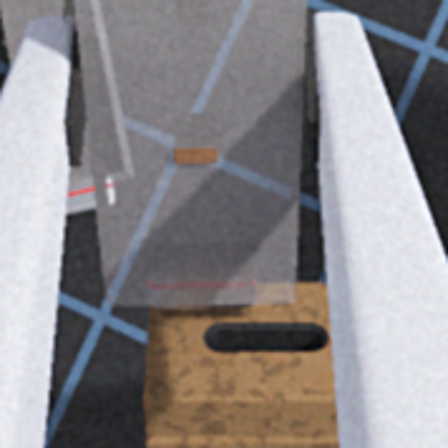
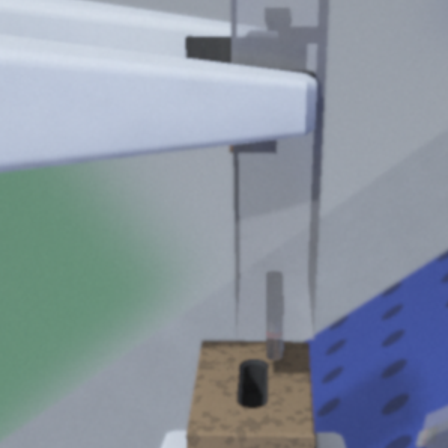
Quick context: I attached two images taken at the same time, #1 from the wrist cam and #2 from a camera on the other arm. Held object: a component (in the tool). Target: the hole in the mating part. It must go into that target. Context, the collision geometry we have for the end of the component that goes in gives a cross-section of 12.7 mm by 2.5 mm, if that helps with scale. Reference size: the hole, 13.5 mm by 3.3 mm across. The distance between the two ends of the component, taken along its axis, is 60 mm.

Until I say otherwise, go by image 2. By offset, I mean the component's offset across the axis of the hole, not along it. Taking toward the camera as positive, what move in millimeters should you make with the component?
7 mm
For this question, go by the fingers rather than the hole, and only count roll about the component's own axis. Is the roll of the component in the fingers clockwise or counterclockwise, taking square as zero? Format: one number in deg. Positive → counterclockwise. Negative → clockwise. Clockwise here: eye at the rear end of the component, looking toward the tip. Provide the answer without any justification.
0
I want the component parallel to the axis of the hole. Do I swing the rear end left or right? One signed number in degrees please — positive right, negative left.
0
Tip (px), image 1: (201, 301)
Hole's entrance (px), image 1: (266, 337)
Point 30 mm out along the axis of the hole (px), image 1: (269, 149)
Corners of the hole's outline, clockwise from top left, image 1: (209, 326), (322, 326), (323, 348), (208, 348)
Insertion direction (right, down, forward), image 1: [0.00, 0.74, 0.67]
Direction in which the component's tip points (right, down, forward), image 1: [0.00, 0.74, 0.67]
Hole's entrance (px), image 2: (253, 382)
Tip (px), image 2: (274, 341)
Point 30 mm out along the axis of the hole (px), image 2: (252, 173)
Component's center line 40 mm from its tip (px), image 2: (278, 48)
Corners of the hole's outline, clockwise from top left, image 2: (243, 360), (264, 361), (263, 406), (240, 405)
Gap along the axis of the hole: 3 mm
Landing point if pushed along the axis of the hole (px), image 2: (273, 358)
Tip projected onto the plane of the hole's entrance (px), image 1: (202, 317)
